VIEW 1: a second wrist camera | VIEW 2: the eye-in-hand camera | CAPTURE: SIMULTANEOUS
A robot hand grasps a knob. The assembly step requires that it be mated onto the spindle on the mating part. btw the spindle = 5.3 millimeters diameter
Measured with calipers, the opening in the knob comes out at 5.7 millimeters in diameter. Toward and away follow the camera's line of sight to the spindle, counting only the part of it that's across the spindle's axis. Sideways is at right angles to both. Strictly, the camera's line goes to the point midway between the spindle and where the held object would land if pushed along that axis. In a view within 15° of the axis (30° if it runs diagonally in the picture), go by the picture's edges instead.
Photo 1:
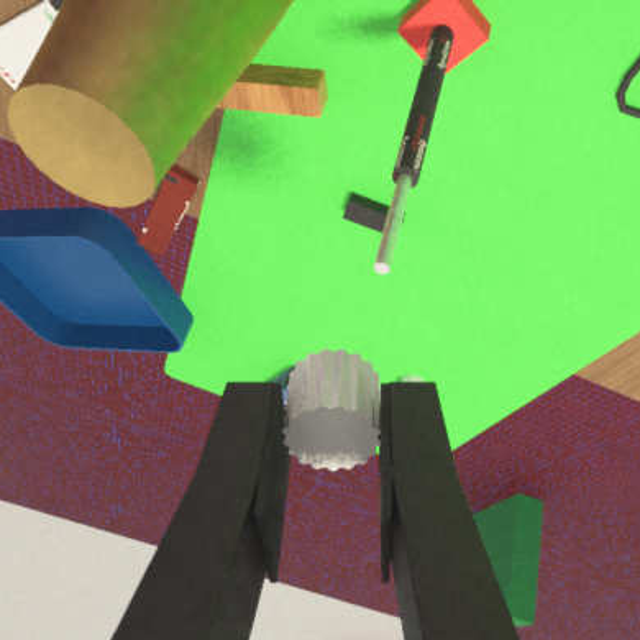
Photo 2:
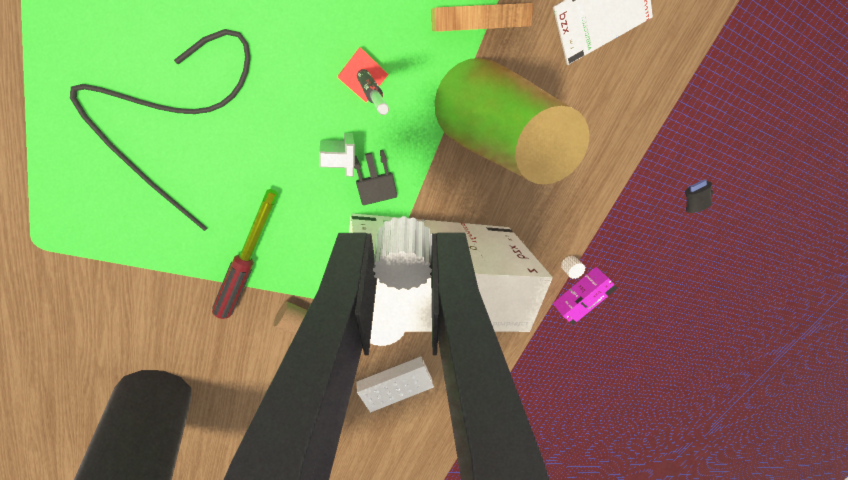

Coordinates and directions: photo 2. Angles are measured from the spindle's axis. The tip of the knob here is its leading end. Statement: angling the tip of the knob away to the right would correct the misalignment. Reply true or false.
false
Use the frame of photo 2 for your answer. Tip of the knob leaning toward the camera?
Yes
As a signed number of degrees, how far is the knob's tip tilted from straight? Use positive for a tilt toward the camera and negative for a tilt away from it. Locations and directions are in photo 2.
+11°
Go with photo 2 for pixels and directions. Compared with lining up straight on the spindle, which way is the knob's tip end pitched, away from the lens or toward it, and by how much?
Toward the lens, 11°
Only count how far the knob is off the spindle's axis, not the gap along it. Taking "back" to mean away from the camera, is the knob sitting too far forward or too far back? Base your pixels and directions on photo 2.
too far back
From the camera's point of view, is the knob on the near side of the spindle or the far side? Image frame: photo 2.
The far side.
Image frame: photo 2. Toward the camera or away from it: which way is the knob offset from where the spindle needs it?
Away
